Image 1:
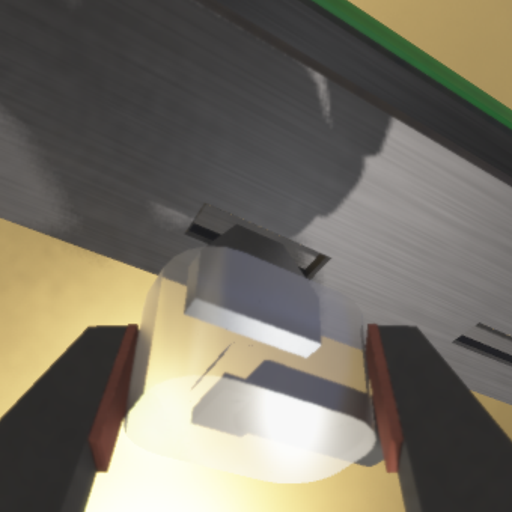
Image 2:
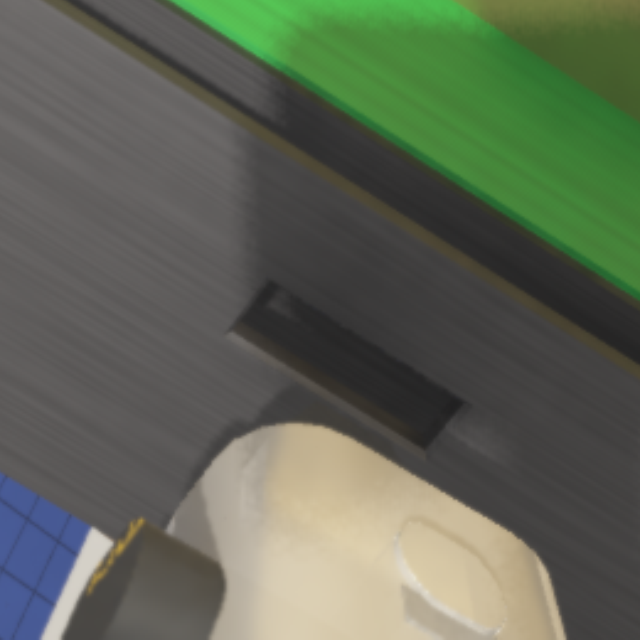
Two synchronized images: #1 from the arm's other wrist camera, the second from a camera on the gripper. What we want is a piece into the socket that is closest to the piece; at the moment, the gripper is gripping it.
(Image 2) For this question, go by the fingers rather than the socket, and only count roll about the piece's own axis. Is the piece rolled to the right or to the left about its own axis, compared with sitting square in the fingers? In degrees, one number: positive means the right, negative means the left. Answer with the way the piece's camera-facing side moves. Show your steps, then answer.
Across its tip, its midline runs from (312, 406) to (385, 449)
Square in the fingers, that would run from (304, 425) to (392, 430)
So it's rolled about 31° to the right
Answer: 31
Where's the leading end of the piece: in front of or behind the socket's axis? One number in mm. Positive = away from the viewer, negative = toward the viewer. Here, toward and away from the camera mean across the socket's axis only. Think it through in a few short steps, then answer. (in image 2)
Image 2: tip at (348, 428), socket at (348, 371)
Image 1: tip at (257, 237), socket at (259, 246)
Let g be the gap along the axis, d the offset away from image 2's camera, and s the offset to the right in image 2
s ≈ -0.2 mm
In image 2 it looks 6.2 mm out along the axis: 0.6 g + 0.8 d = 6.2
In image 1 it looks -1.8 mm out along the axis: 0.71 g - 0.7 d + 0.09 s = -1.8
Solving: g = 2.9 mm, d = 5.5 mm
Answer: 5.5
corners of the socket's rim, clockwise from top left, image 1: (206, 206), (327, 258), (305, 281), (188, 233)
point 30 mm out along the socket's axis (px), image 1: (258, 365)
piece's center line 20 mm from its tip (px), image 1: (255, 315)
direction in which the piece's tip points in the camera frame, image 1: [0.00, -0.81, 0.59]
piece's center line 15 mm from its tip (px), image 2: (354, 532)
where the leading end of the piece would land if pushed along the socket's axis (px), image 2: (347, 410)
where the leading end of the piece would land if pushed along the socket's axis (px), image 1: (257, 226)
